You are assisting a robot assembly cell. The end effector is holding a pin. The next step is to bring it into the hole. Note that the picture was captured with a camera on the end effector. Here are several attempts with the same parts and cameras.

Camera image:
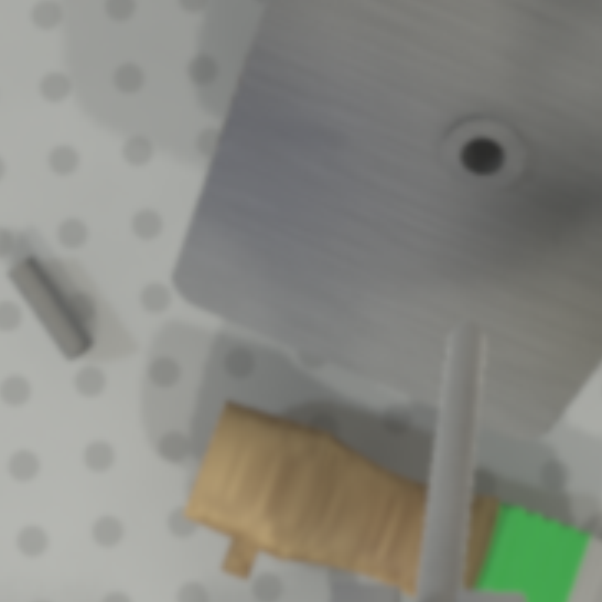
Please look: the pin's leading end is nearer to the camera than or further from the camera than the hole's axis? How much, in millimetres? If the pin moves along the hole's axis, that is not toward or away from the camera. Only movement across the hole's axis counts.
further, 4.7 mm
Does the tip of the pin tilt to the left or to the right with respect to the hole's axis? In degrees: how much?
left, 4°
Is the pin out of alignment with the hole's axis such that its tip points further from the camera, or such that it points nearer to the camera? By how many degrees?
nearer, 2°
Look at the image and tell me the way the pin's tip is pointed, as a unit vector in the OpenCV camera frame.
[0.22, -0.71, 0.67]

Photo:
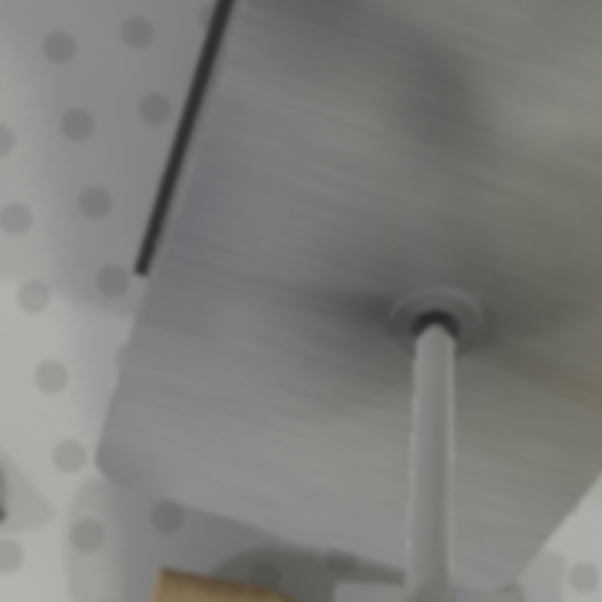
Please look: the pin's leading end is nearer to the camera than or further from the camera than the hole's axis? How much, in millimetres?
0.0 mm
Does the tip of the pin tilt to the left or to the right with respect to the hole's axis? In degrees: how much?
0°
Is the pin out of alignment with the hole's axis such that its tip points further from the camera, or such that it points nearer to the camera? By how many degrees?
0°
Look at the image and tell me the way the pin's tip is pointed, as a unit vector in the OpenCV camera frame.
[0.15, -0.69, 0.71]

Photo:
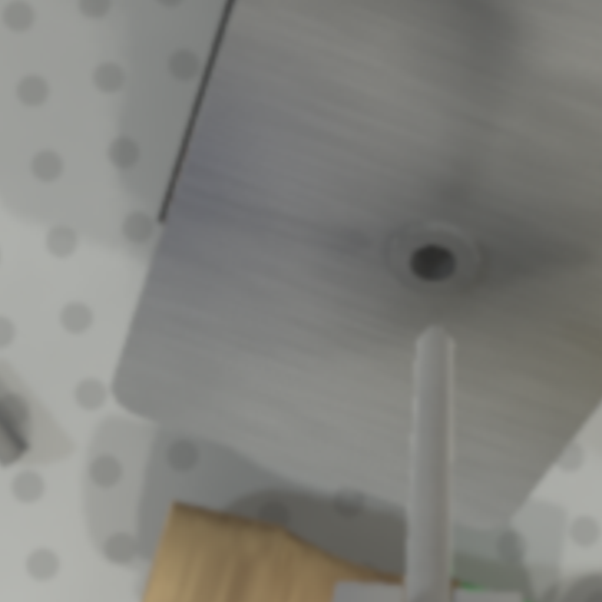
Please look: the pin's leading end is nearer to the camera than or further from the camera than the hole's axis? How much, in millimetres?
further, 0.5 mm
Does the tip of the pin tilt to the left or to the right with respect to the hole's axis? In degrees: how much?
left, 3°
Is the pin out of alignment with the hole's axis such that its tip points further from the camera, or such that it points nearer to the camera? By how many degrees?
0°
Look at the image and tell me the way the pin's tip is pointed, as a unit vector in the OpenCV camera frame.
[0.15, -0.69, 0.71]

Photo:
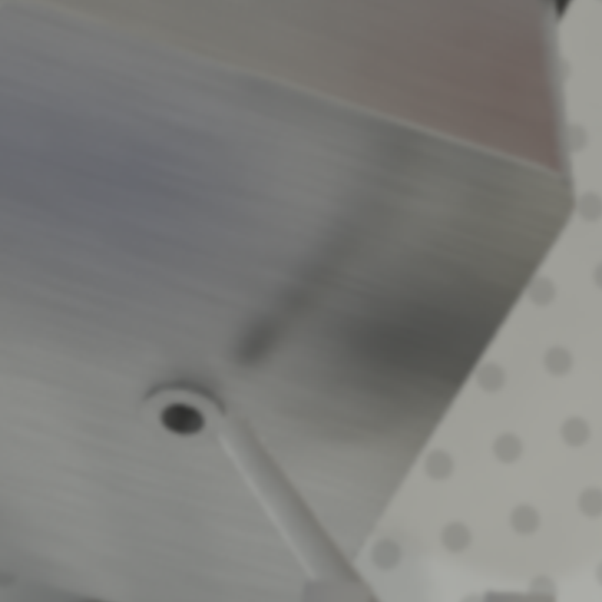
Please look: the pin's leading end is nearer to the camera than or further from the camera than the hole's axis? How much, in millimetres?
nearer, 5.4 mm
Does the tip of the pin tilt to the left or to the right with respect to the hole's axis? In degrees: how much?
left, 25°
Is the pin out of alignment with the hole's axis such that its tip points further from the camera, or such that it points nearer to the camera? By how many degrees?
further, 21°
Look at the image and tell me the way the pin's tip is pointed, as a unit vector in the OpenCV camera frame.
[-0.33, -0.45, 0.83]

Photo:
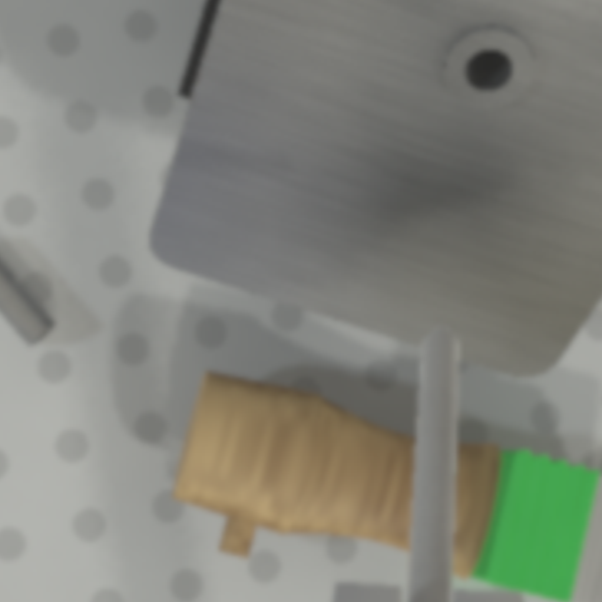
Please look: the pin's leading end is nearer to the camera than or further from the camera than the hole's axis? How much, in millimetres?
further, 20.5 mm
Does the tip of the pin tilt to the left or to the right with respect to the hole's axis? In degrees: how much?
0°
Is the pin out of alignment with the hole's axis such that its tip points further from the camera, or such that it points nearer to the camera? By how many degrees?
0°
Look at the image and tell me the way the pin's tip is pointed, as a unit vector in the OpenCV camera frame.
[0.16, -0.69, 0.70]

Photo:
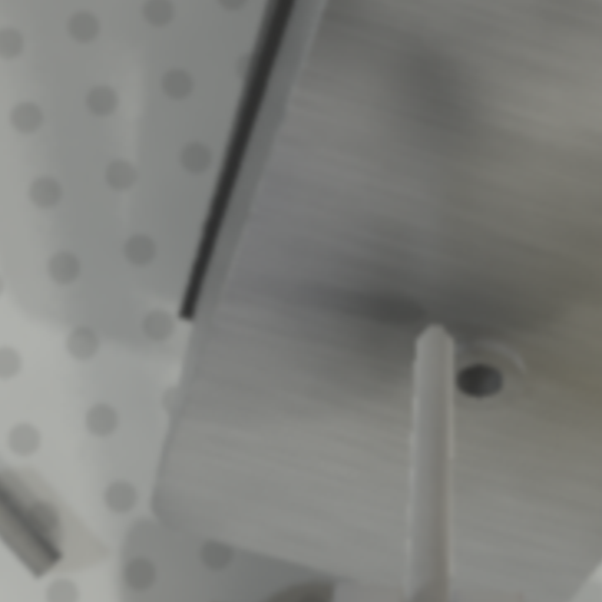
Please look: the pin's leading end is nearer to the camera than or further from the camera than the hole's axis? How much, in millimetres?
nearer, 10.2 mm
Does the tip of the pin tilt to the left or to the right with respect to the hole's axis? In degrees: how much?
0°
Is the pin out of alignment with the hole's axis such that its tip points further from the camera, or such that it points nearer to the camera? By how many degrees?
0°
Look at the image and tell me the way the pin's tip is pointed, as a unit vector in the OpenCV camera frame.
[0.15, -0.69, 0.71]

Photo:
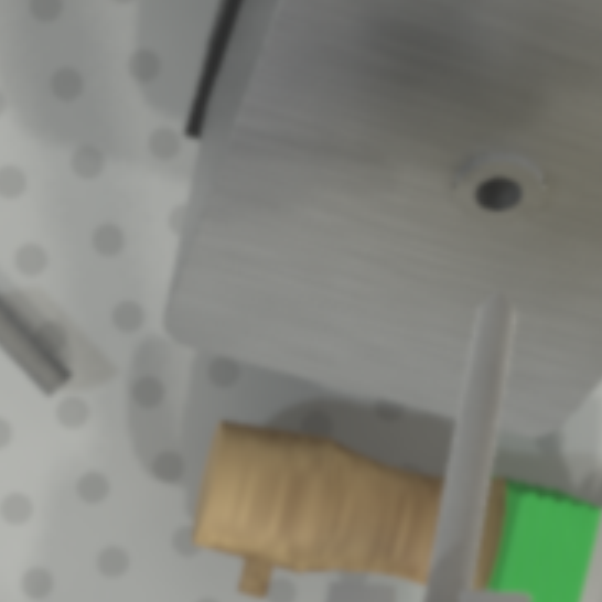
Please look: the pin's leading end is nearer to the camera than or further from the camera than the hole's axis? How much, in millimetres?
nearer, 1.8 mm
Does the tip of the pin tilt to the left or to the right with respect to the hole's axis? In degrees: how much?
right, 8°
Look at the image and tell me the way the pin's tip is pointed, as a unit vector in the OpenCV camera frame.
[0.26, -0.78, 0.57]

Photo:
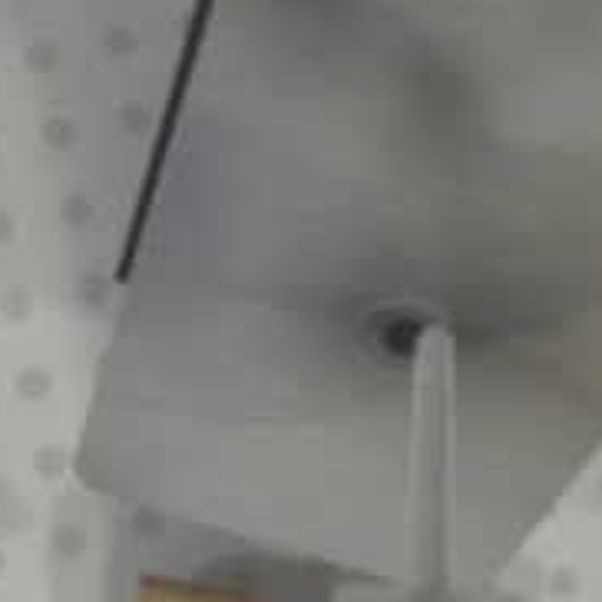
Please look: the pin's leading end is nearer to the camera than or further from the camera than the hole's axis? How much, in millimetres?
nearer, 1.8 mm
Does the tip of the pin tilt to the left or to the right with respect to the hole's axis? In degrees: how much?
0°
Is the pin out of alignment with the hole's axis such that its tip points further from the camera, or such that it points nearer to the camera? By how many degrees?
0°
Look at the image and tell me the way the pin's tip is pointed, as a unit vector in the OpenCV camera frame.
[0.15, -0.69, 0.71]
